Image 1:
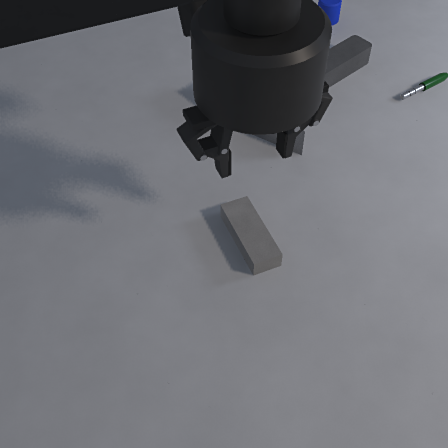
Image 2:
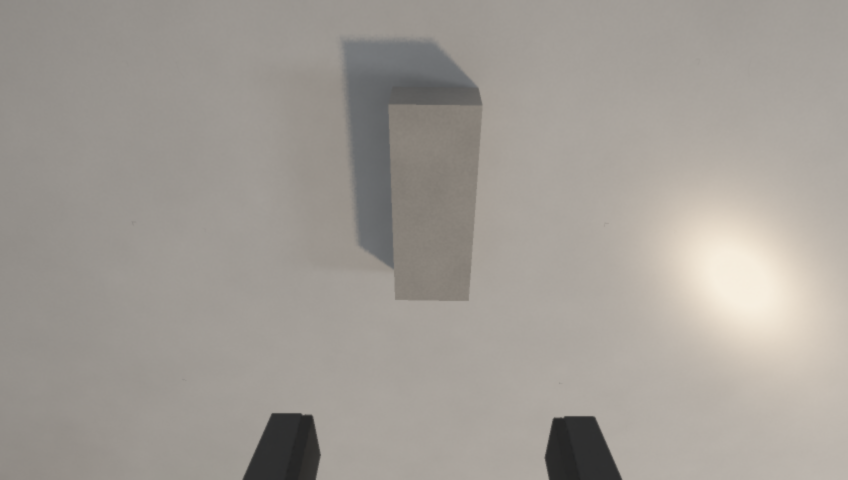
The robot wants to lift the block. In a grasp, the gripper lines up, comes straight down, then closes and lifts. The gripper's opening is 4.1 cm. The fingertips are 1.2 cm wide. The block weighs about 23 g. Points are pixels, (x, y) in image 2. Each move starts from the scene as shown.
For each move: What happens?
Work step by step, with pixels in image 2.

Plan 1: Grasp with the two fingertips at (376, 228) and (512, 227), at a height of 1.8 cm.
Way in: clear.
Between the pads: nothing. They close 0.3 cm short of it.
Answer: The fingers miss it, and close on air.

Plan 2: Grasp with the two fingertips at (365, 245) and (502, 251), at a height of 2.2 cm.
Way in: clear.
Between the pads: nothing. They close 0.7 cm short of it.
Answer: The fingers miss it, and close on air.

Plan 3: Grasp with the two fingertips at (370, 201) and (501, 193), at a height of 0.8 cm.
Way in: clear.
The fingers overlap it by 0.7 cm from their tips.
Width at the pads: 2.5 cm
Once gripped, the pads press on it about 5° from head-on.
Weight: about 23 g
Center of mass: (433, 202), 0.2 cm horizontally from the middle of where it's gripped
The pads can hold that.
Answer: It's held firmly, and lifts cleanly.
